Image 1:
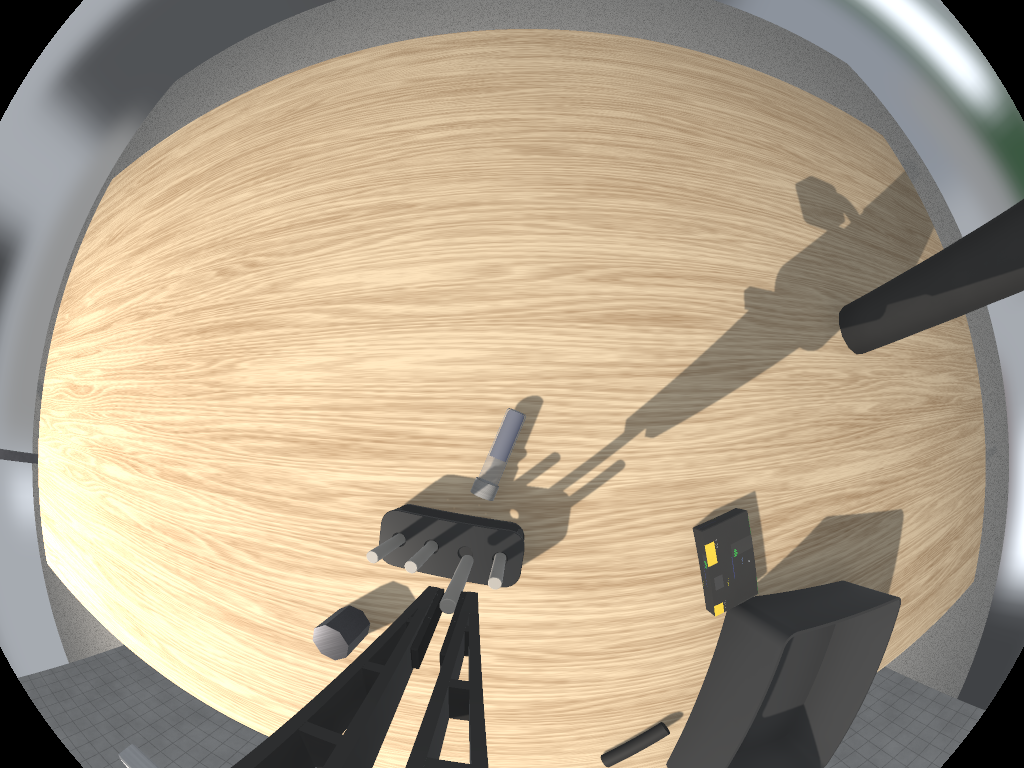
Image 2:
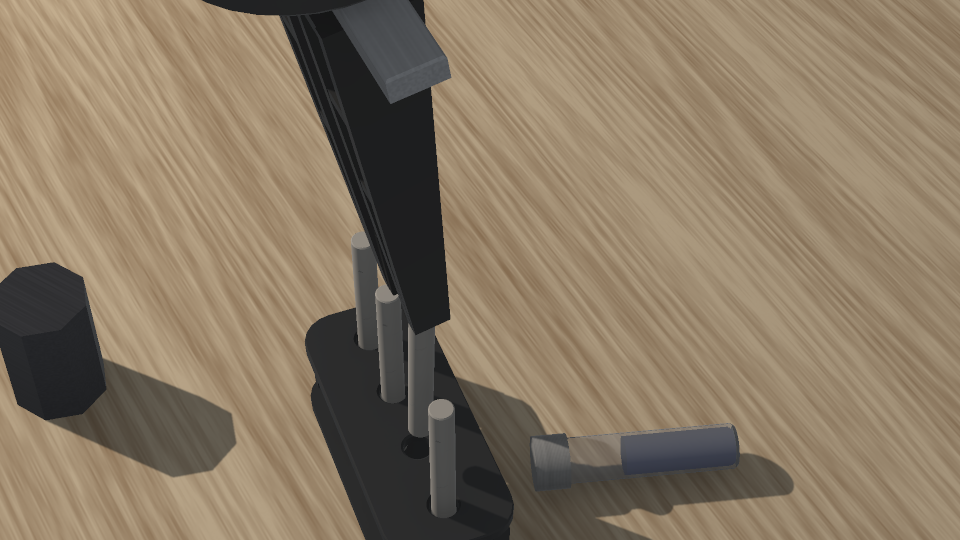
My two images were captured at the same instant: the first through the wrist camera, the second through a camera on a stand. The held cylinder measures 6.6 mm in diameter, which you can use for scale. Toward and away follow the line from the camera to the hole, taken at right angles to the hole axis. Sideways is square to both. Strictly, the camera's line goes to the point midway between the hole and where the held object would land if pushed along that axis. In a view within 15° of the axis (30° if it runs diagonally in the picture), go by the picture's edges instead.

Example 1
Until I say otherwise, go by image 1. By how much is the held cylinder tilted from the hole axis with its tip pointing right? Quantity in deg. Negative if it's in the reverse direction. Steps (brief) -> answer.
Tip at (467, 560)
50 mm back along its center line: (454, 591)
If it were straight, that would be at (450, 593)
The difference has a component of 2.7 px right
At about 2.42 px/mm, that's 2.7 / 2.42 = 1.1 mm
Its rear end leans asin(1.1 / 50) = 1° that way, so its tip points left
Answer: -1
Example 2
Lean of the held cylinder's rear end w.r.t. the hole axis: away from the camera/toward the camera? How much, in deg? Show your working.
Tip at (467, 560)
50 mm back along its center line: (454, 591)
If it were straight, that would be at (450, 593)
The difference has a component of 3.1 px toward the camera
At about 2.08 px/mm, that's 3.1 / 2.08 = 1.5 mm
Its rear end leans asin(1.5 / 50) = 2° that way, so its tip points away from the camera
Answer: Toward, 2°
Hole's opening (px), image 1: (465, 553)
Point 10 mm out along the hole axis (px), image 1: (462, 558)
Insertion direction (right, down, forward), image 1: [0.03, 0.19, 0.98]
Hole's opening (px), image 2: (417, 446)
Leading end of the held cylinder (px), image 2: (420, 428)
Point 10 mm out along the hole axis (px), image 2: (416, 423)
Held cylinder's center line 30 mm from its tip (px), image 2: (421, 358)
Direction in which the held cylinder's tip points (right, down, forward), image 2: [-0.03, 0.65, 0.76]
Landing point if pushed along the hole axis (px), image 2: (421, 454)
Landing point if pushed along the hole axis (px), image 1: (470, 554)
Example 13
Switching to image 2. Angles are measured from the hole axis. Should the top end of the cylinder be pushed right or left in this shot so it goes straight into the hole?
Left.
